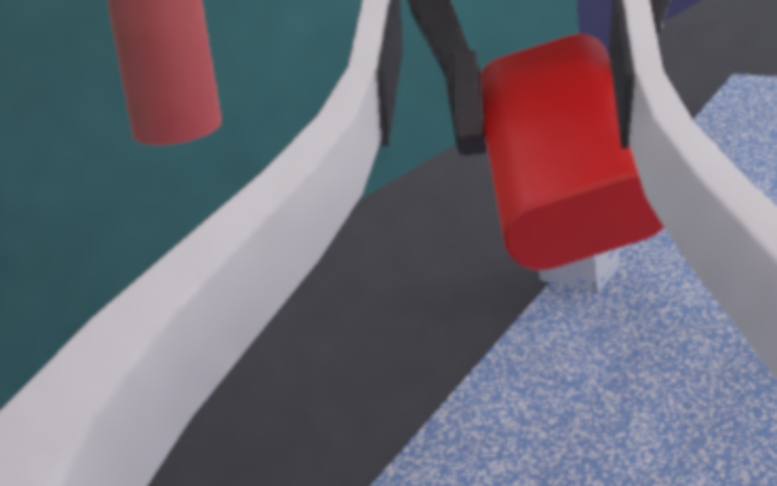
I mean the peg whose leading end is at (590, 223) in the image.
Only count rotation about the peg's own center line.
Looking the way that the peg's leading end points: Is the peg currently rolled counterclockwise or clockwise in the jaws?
clockwise
